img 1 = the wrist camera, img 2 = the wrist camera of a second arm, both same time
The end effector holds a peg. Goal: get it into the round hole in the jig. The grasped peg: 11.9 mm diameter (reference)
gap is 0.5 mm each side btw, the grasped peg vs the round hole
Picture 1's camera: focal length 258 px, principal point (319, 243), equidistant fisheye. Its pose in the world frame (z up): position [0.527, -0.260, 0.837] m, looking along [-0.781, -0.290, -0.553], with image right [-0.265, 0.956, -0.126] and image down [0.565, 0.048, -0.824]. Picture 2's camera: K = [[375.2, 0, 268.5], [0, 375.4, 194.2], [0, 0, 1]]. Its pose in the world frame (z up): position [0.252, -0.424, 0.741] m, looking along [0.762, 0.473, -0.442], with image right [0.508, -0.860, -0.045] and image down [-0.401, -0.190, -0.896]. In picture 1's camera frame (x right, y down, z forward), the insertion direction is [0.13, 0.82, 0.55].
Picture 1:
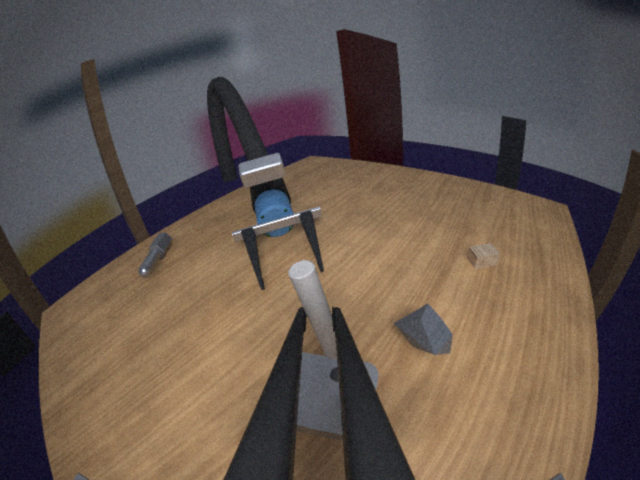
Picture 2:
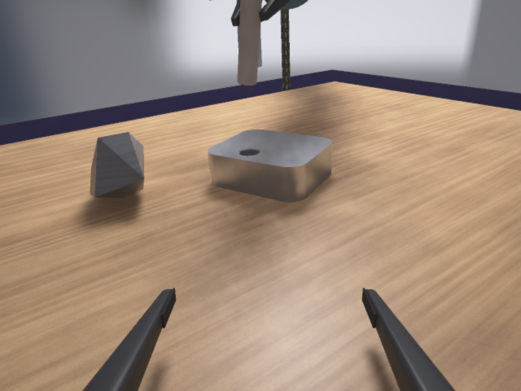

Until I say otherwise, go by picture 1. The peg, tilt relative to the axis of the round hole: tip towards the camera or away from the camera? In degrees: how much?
Towards, 1 deg

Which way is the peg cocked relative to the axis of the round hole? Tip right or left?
Right

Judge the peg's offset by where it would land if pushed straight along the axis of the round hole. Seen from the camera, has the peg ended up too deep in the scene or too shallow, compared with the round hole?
Too shallow

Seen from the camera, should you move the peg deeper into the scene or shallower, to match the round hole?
Deeper
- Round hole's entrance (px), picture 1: (338, 373)
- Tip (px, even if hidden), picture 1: (334, 351)
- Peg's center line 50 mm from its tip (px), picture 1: (312, 296)
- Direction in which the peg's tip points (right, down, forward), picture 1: [0.25, 0.80, 0.54]
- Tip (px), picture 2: (246, 83)
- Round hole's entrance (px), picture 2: (249, 151)
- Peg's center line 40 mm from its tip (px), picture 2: (250, 10)
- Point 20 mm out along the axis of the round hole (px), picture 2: (247, 121)
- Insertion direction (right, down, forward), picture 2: [0.05, 0.90, 0.44]
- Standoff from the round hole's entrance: 42.0 mm
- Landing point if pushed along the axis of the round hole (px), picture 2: (251, 148)
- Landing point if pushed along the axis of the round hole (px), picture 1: (339, 380)

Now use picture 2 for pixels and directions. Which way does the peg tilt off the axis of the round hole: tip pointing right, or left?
Left
